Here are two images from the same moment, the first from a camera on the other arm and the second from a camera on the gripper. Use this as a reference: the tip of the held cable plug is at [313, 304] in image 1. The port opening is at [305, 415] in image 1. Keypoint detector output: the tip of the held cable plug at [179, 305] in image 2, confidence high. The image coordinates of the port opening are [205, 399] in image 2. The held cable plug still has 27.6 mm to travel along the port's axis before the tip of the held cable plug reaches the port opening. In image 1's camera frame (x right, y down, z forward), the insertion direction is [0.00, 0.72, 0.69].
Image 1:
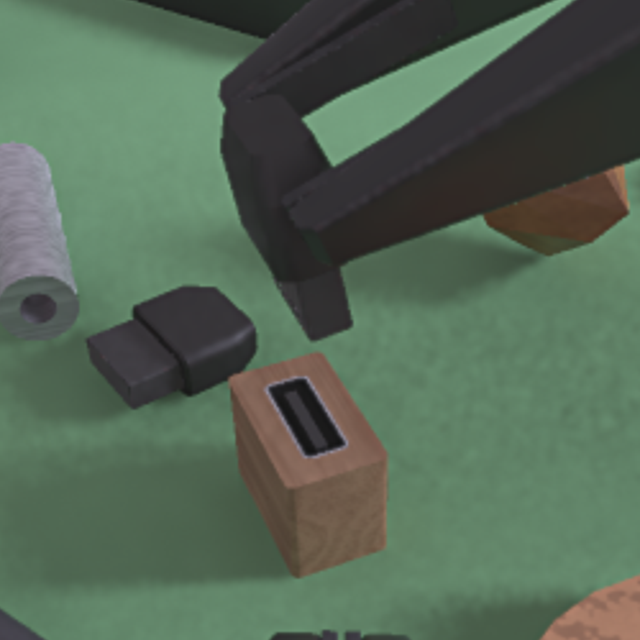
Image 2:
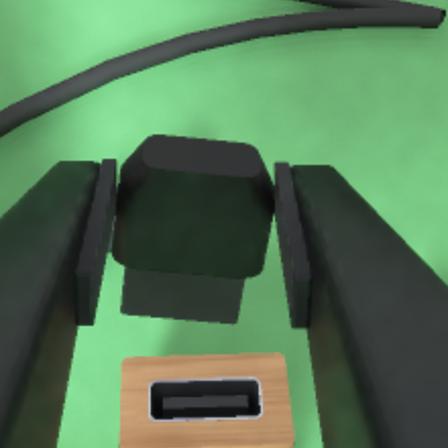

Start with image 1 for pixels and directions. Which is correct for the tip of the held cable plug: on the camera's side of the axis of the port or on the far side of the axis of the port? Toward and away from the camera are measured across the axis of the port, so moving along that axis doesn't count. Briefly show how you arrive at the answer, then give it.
Image 1: lower end at [313, 304], port at [305, 415]
Image 2: lower end at [179, 305], port at [205, 399]
Let g be the gap along the axis, d the offset away from image 1's camera, and s the offset to the right in image 1
s ≈ 2.1 mm
In image 1 it looks 17.2 mm out along the axis: 0.73 g + 0.68 d = 17.2
In image 2 it looks -4.9 mm across the axis (right is positive): 0.96 d - 0.27 s = -4.9
Solving: g = 27.8 mm, d = -4.5 mm
Answer: camera's side
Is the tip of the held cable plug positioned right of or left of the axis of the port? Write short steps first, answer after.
Lower end at [313, 304], port at [305, 415]
Gap along the axis ≈ 27.6 mm
Pushed straight in, it lands at [318, 432]
Its miss has a component of 11.9 px right
Scale that way ≈ 5.76 px/mm
Offset = 11.9 / 5.76 = 2.1 mm
Answer: right
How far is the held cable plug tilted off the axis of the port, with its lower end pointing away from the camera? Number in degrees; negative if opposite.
-3
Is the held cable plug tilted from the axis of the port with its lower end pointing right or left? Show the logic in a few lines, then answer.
Lower end at [313, 304]
30 mm back along its center line: [267, 127]
If it were straight, that would be at [305, 128]
The difference has a component of 38.3 px left
At about 7.3 px/mm, that's 38.3 / 7.3 = 5.2 mm
Its top leans asin(5.2 / 30) = 10° that way, so its lower end points right
Answer: right
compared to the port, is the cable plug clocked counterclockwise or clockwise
clockwise
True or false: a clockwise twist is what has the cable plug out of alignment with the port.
True
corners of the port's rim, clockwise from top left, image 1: [266, 387], [304, 376], [347, 445], [306, 458]
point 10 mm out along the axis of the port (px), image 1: [303, 372]
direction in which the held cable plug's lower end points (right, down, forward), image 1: [0.18, 0.74, 0.65]
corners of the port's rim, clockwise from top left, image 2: [151, 382], [257, 379], [261, 416], [151, 419]
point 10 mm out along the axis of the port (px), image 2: [206, 365]
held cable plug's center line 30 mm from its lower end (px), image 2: [201, 158]
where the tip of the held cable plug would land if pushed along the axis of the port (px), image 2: [178, 402]
